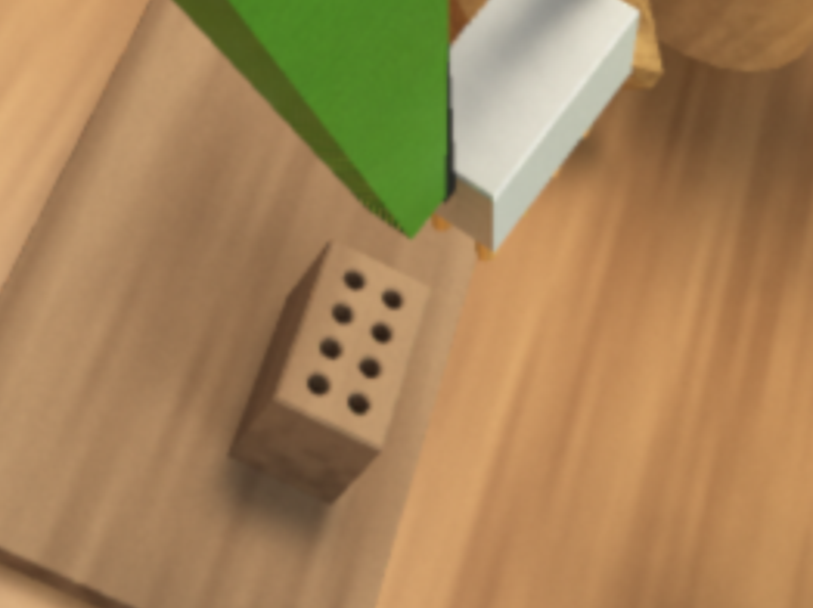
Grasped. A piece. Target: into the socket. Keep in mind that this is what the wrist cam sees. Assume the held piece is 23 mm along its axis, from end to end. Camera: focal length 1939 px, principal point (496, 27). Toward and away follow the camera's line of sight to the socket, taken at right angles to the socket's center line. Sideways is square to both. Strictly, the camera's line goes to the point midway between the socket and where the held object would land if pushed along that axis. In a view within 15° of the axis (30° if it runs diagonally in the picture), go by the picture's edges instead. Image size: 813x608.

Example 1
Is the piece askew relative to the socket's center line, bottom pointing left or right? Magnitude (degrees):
14 degrees right
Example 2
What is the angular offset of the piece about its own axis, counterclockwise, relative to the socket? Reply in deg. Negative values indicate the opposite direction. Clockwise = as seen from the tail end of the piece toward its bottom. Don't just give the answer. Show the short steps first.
Across its bottom, its midline runs from (481, 155) to (541, 193)
Matched to the socket, that would run from (476, 164) to (546, 184)
So it's rolled about 19° clockwise
Answer: -19
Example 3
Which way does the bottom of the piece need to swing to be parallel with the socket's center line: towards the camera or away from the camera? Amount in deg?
26 degrees towards
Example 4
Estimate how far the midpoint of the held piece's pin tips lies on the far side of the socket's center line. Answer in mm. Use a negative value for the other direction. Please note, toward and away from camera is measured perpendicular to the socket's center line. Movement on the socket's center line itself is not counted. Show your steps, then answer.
Bottom at (511, 174), socket at (356, 339)
Gap along the axis ≈ 47.8 mm
Pushed straight in, it lands at (318, 403)
Its miss has a component of 73.7 px towards the camera
Scale that way ≈ 7.27 px/mm
Offset = 73.7 / 7.27 = 10.1 mm
Answer: -10.1
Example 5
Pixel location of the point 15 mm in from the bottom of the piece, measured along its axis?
(512, 106)
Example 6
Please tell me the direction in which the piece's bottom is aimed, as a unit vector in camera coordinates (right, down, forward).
[0.00, 0.46, 0.89]
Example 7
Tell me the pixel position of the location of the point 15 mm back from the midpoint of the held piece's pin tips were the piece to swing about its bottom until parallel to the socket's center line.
(587, 84)
